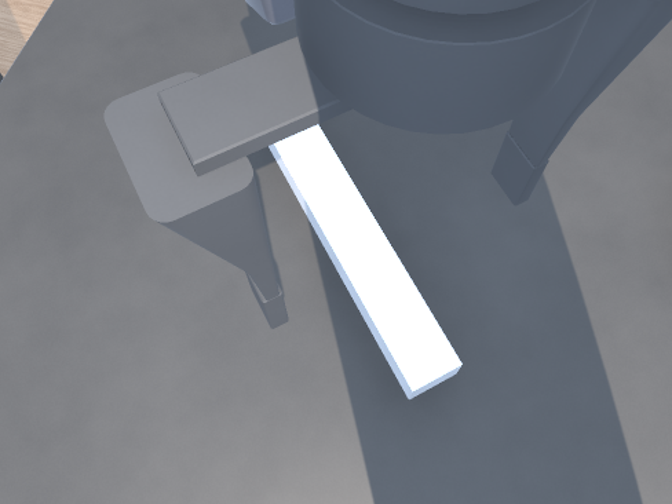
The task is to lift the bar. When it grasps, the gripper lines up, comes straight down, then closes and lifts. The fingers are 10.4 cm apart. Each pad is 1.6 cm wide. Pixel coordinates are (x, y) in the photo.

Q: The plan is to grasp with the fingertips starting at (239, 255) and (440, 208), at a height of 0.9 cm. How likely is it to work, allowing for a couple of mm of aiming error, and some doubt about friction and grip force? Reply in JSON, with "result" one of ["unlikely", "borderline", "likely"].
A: {"result": "likely"}
